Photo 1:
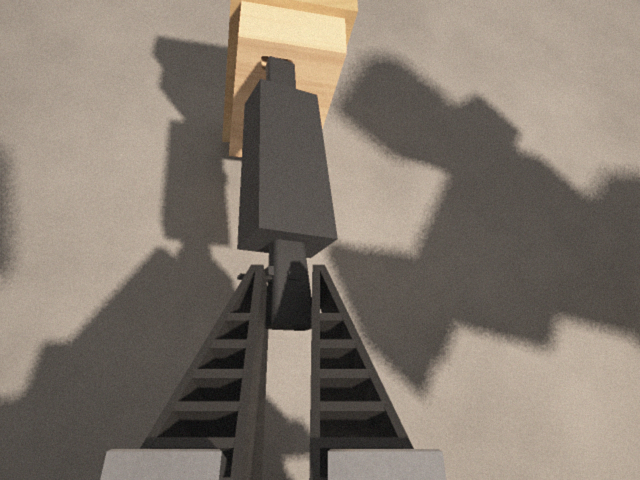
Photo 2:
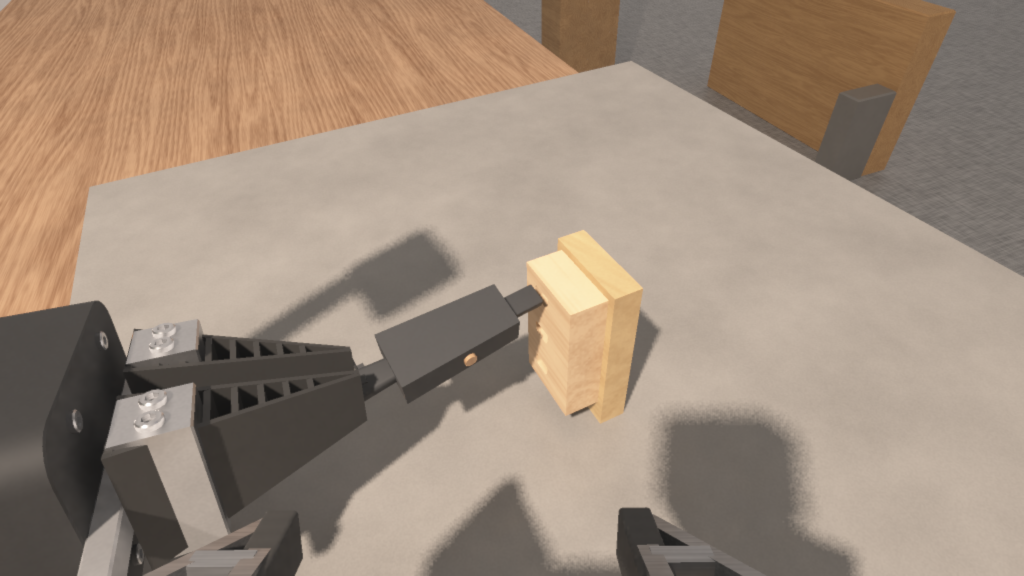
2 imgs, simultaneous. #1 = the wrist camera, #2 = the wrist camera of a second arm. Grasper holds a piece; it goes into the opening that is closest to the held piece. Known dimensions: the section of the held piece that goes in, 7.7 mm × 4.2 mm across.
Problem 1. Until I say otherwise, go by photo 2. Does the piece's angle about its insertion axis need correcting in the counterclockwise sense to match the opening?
Yes.

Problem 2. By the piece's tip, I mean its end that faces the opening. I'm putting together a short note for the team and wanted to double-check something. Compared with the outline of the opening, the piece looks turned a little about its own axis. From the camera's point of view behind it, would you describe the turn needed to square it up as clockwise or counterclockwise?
Counterclockwise

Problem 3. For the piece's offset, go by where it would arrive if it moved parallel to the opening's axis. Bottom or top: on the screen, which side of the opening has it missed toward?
top

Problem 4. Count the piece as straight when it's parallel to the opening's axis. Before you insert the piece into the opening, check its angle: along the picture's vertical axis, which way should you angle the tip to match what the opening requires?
Down

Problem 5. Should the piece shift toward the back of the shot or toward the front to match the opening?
Toward the back

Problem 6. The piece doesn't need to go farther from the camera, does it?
Yes, it does.

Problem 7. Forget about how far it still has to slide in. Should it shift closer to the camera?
No
